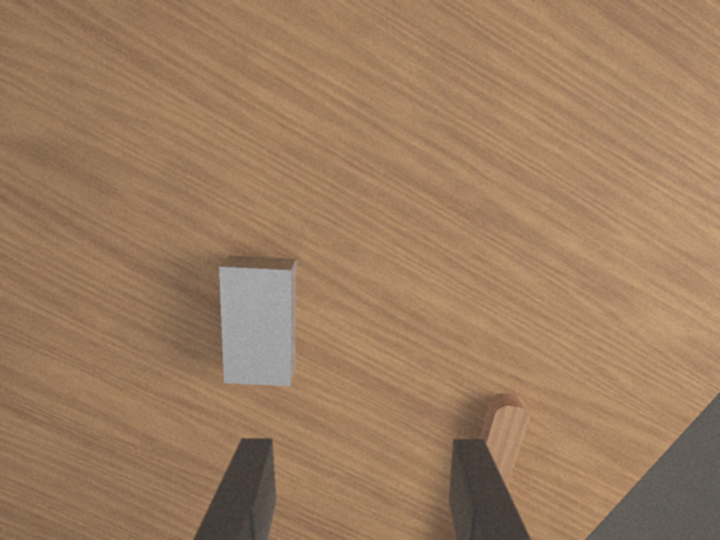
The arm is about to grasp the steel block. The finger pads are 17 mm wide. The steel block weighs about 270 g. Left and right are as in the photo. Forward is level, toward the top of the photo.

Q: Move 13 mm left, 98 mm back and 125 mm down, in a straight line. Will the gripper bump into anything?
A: No

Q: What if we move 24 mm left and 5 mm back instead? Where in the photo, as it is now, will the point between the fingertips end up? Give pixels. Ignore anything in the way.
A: [257, 487]

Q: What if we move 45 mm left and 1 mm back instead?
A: [158, 473]

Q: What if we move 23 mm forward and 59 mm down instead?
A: [363, 283]

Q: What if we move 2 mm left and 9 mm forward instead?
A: [351, 437]

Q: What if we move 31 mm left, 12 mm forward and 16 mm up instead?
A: [194, 479]

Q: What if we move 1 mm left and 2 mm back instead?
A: [360, 475]
